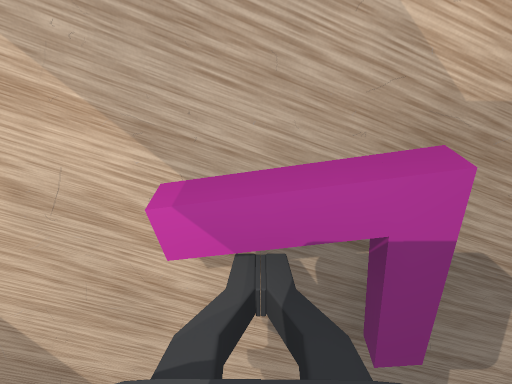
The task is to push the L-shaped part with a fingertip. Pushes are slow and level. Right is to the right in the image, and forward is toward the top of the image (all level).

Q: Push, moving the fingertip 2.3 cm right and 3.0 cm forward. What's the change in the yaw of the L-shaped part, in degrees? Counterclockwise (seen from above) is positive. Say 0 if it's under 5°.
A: -20
